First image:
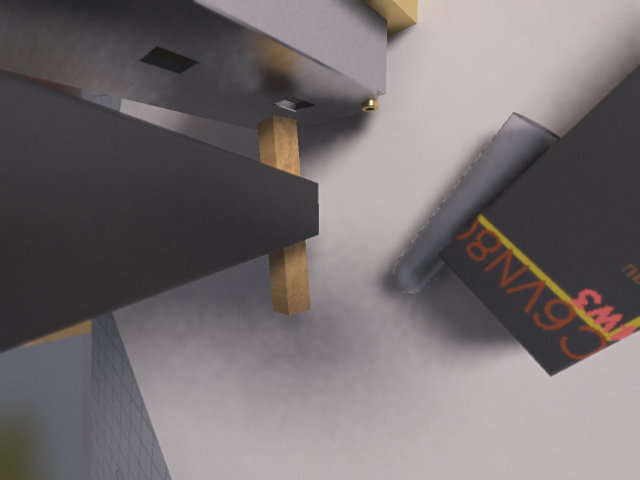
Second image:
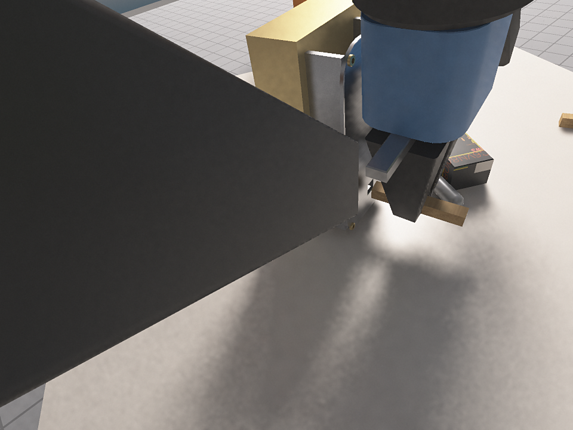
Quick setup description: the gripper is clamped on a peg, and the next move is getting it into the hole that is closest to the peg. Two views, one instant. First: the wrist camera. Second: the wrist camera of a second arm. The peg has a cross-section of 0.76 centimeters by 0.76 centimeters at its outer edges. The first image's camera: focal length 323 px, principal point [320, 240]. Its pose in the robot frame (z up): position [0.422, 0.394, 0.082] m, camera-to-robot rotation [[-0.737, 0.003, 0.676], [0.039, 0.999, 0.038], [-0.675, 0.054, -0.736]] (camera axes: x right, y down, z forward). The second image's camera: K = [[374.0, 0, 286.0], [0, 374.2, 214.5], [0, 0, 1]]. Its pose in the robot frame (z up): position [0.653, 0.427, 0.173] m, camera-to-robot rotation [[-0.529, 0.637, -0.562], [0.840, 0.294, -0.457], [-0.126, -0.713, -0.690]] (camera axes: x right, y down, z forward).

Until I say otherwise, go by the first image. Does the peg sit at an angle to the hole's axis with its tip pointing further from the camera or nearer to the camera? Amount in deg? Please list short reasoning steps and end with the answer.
Tip at [276, 121]
50 mm back along its center line: [291, 302]
If it were straight, that would be at [277, 302]
The difference has a component of 1.1 px nearer to the camera
At about 0.96 px/mm, that's 1.1 / 0.96 = 1.1 mm
Its tail end leans asin(1.1 / 50) = 1° that way, so its tip points further from the camera
Answer: further, 1 degree
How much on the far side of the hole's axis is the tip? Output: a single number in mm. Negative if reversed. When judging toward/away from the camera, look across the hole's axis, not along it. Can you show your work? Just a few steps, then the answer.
The first image: tip at [276, 121], hole at [294, 104]
The second image: tip at [373, 189], hole at [370, 186]
Let g be the gap along the axis, d the offset away from the first image's camera, and s the offset to the right in the first image
s ≈ -4.8 mm
In the first image it looks 4.3 mm out along the axis: 0.95 g + 0.31 d + 0.01 s = 4.3
In the second image it looks 1.0 mm across the axis (down is positive): 1.0 d + 0.09 s = 1.0
Solving: g = 4.1 mm, d = 1.4 mm
Answer: 1.4
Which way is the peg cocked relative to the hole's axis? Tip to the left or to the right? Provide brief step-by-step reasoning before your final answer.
Tip at [276, 121]
50 mm back along its center line: [291, 302]
If it were straight, that would be at [277, 302]
The difference has a component of 13.9 px to the right
At about 3.56 px/mm, that's 13.9 / 3.56 = 3.9 mm
Its tail end leans asin(3.9 / 50) = 4° that way, so its tip points to the left
Answer: left
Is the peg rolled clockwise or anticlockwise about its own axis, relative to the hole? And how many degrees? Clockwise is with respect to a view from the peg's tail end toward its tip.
anticlockwise, 6 degrees
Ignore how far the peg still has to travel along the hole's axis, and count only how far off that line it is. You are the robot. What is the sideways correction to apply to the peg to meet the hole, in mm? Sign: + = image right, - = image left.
+4.8 mm
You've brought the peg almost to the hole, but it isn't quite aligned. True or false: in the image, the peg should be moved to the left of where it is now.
False
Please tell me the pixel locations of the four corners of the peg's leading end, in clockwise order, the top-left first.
[257, 123], [272, 115], [296, 119], [280, 127]
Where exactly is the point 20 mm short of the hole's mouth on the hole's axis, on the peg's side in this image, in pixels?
[294, 180]
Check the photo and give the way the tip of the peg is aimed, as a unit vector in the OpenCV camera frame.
[-0.07, -1.00, -0.06]
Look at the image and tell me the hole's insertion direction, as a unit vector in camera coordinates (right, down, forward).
[0.01, -1.00, -0.08]
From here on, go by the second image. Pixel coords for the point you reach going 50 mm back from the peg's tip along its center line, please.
[461, 216]
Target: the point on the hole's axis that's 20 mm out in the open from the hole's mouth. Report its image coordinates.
[401, 196]
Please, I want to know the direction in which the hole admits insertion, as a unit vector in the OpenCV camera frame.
[-0.81, -0.33, 0.49]
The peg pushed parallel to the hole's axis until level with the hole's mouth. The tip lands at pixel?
[367, 187]
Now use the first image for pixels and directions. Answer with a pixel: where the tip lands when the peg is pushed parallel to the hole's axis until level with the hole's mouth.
[276, 105]
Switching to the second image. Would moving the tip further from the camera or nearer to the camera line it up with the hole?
further
